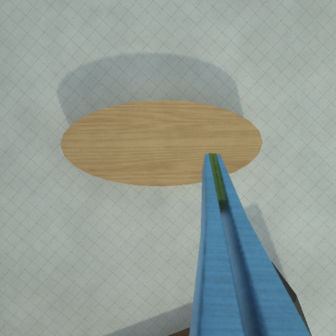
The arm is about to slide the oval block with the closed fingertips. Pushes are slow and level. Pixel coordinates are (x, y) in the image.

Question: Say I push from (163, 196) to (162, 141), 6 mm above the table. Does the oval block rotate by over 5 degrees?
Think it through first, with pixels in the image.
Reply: In the image, it goes mostly up.
The center of mass is at (162, 142).
The push's line passes through the center of mass.
Pushing up, through the center of mass, slides it with almost no turn.
Answer: No.
